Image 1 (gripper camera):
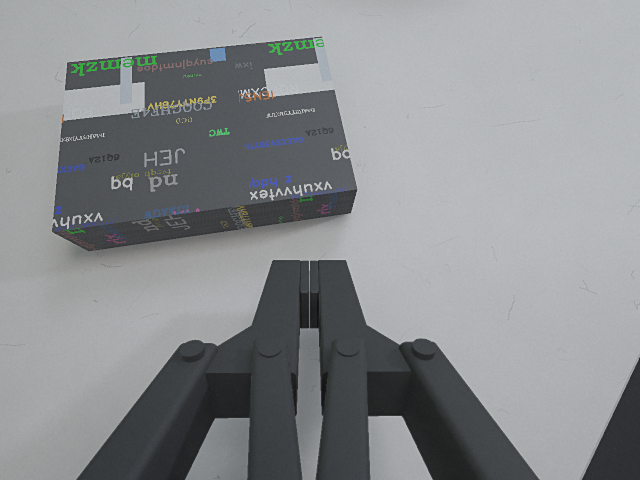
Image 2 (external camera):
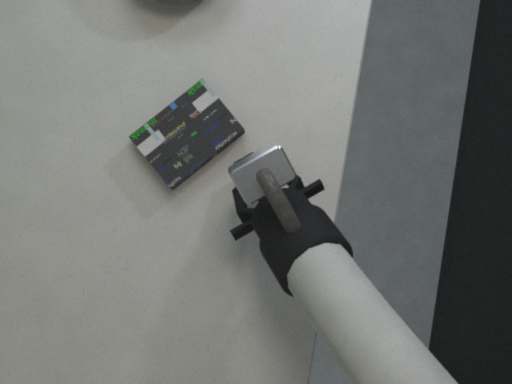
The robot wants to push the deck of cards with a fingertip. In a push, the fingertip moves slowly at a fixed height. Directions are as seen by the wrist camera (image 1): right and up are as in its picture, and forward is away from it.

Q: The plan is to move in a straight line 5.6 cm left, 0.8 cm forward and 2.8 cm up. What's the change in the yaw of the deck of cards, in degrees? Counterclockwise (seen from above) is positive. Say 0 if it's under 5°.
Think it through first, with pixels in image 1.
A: The push goes from (309, 277) to (141, 192).
In image 1, it goes mostly left.
The center of mass is at (210, 138). Projected to the push's height, it's at (207, 131).
The push's line passes below the center of mass.
Pushing left, below the center of mass, turns it clockwise.
Answer: -20
